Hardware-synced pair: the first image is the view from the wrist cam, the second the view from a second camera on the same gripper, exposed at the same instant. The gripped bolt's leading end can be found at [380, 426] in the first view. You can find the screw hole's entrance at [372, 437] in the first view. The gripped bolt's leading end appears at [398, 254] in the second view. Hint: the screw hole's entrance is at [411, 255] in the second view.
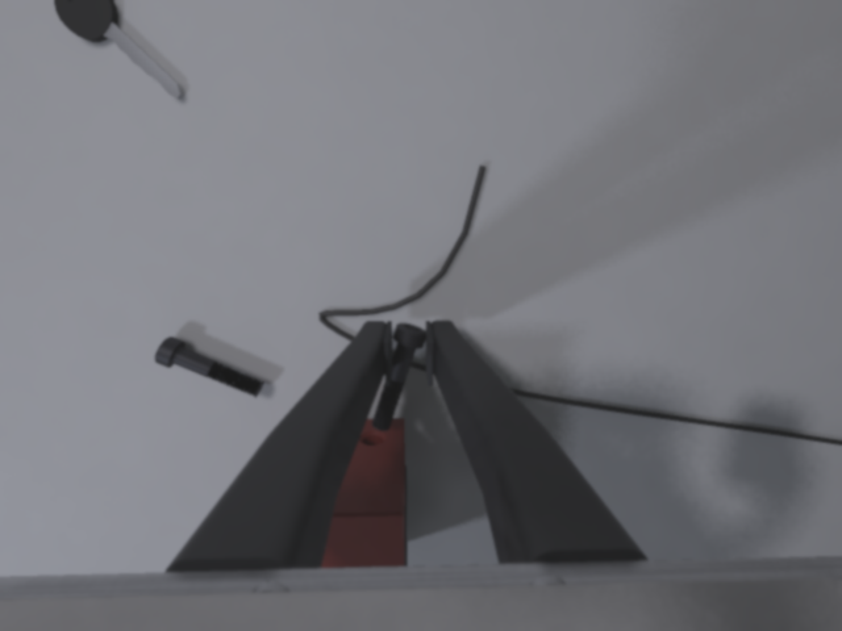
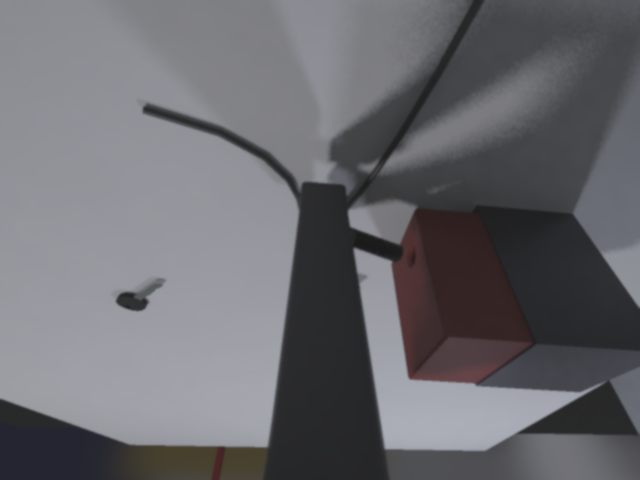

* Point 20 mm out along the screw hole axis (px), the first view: [371, 394]
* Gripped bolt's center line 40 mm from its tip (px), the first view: [410, 334]
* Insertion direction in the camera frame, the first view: [0.00, 0.96, 0.28]
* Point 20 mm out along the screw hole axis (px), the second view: [365, 251]
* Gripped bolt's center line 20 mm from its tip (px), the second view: [356, 239]
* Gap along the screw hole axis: 7 mm
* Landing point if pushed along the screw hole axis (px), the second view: [415, 255]
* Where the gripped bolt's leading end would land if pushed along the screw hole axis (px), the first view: [380, 441]

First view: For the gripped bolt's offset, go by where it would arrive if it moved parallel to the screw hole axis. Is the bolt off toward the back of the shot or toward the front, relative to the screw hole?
Toward the front

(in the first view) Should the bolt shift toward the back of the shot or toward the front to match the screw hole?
Toward the back

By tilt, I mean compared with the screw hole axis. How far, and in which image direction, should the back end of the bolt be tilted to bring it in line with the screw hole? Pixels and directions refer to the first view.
18° to the left

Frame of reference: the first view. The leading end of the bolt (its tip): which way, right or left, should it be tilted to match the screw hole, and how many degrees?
Right, 18°

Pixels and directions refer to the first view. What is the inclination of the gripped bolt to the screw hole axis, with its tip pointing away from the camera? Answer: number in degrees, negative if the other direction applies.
-1

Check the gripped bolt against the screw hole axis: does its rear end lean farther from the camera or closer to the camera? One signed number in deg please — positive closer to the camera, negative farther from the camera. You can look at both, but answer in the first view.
-1

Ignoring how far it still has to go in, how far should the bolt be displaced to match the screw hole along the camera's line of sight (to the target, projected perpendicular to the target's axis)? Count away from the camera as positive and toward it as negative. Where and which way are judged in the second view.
+4 mm

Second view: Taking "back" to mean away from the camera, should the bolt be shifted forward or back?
back
